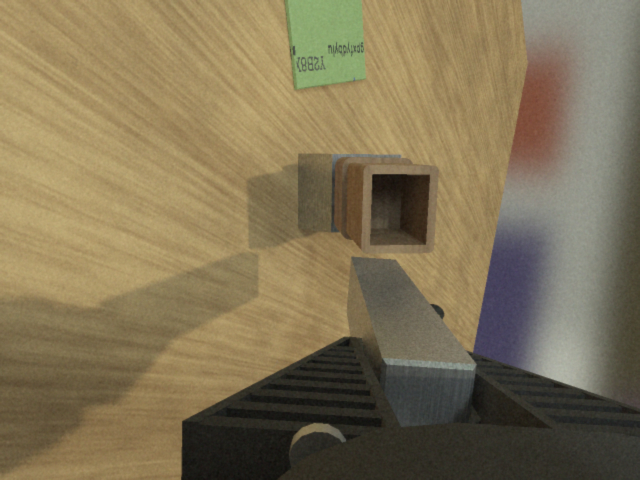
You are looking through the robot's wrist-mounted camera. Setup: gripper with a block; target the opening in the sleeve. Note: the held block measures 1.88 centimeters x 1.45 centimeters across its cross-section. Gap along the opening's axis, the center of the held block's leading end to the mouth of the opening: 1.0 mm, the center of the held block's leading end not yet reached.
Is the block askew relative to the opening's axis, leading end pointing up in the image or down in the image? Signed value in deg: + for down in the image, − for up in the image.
2

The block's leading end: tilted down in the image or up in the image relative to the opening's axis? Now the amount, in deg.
down, 2°

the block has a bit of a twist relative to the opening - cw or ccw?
cw

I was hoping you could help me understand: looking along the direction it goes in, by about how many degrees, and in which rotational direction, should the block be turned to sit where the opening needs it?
3° counterclockwise

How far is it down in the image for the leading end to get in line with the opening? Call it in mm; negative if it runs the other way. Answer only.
-25

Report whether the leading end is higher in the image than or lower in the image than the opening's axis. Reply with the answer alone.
lower

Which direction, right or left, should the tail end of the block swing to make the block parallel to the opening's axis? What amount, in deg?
right, 5°

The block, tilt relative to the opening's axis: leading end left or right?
right

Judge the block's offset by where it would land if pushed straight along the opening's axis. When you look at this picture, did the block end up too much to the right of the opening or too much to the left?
left

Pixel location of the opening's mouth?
[399, 210]

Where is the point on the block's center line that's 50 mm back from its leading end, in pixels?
[395, 348]

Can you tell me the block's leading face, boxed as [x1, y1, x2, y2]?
[348, 258, 393, 312]

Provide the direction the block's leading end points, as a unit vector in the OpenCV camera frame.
[0.01, -0.17, 0.99]

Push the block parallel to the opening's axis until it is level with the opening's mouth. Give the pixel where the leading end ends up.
[370, 284]
